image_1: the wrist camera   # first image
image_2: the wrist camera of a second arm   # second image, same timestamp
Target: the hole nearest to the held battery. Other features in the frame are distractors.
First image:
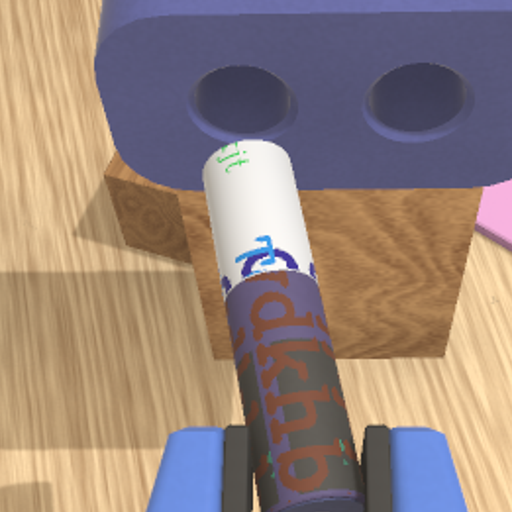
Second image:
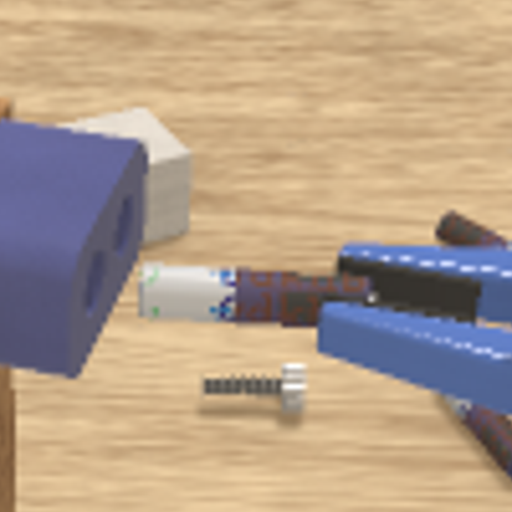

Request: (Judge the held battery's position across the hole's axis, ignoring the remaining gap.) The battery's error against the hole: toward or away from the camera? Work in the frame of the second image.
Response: Away

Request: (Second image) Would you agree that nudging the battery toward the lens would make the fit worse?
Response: No

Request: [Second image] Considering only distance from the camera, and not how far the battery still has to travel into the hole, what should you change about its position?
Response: Move it closer to the camera

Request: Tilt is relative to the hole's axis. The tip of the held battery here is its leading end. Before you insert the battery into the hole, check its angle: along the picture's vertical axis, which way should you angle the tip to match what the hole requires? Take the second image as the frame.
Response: Up

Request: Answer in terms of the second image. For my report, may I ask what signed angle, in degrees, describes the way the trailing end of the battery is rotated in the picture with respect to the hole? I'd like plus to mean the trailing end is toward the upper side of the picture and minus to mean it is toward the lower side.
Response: +6°

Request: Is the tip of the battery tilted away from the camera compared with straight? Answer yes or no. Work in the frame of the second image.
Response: no
